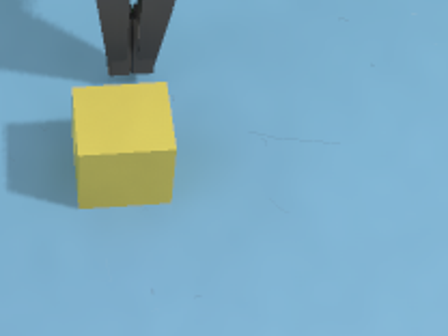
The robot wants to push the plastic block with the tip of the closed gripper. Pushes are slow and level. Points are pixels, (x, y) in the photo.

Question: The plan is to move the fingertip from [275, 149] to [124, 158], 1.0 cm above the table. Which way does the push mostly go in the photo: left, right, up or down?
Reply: left

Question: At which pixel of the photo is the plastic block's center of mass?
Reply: [122, 146]

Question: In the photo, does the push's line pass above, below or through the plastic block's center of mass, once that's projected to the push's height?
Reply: Through it

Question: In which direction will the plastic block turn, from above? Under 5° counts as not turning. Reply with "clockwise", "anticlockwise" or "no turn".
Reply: no turn
